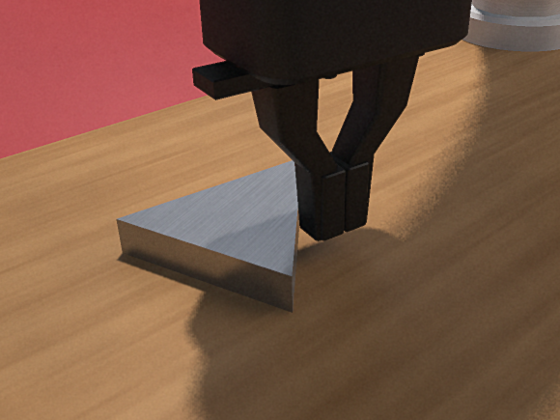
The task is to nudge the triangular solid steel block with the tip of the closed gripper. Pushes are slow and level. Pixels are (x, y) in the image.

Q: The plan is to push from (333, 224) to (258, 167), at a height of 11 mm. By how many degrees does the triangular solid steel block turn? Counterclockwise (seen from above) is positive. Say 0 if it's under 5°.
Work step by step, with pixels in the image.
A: In the image, it goes mostly left.
The center of mass is at (239, 228). Projected to the push's height, it's at (238, 222).
The push's line passes above the center of mass.
Pushing left, above the center of mass, turns it counterclockwise.
Answer: 30
